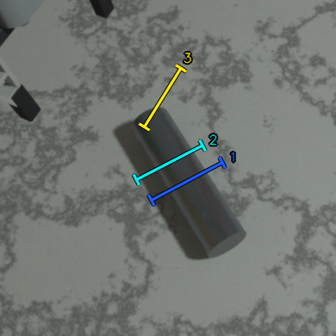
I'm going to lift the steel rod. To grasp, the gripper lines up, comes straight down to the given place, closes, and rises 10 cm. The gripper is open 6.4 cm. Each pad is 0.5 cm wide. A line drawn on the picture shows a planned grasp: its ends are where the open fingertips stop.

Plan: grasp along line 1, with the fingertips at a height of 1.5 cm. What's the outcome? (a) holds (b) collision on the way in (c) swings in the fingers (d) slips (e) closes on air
a
